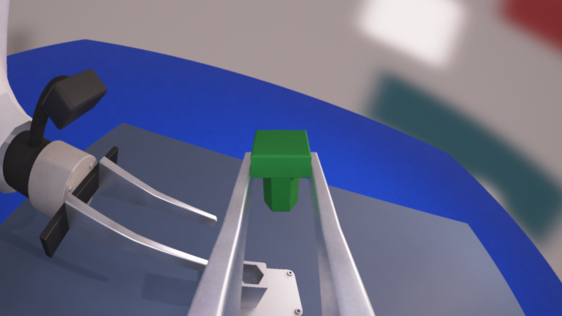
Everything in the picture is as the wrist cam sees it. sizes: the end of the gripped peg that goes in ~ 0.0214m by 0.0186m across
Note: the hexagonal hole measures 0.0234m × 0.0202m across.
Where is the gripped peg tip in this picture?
(281, 202)

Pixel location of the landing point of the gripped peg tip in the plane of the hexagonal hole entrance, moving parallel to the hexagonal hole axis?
(250, 272)

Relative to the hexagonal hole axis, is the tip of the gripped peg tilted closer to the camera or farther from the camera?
Farther

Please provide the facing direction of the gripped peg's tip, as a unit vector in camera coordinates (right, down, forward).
[0.00, 0.84, 0.54]

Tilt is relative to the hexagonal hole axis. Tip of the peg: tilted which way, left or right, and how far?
17° to the right

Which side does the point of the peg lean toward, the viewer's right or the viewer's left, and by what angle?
The viewer's right, 17°

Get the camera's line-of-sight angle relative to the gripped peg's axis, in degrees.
47

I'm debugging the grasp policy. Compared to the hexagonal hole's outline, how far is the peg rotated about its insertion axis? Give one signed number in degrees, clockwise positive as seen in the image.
8°

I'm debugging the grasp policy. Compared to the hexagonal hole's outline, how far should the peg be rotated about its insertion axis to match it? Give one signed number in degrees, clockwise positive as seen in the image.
-8°

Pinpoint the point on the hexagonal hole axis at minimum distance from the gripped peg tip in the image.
(281, 204)

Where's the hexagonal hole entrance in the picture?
(250, 273)
